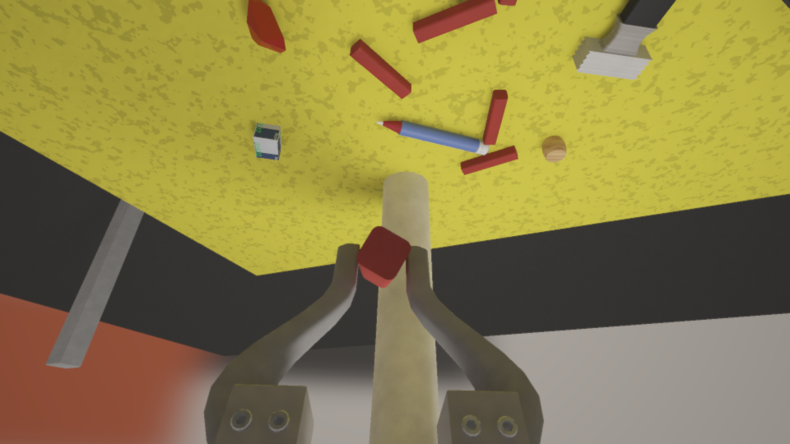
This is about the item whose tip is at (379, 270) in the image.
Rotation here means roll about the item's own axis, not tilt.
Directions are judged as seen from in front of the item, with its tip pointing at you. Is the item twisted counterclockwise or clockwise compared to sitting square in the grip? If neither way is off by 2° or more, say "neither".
counterclockwise

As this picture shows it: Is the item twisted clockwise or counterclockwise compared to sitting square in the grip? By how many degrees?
28° clockwise

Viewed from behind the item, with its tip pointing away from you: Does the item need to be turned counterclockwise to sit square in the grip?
yes

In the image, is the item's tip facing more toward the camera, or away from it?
away
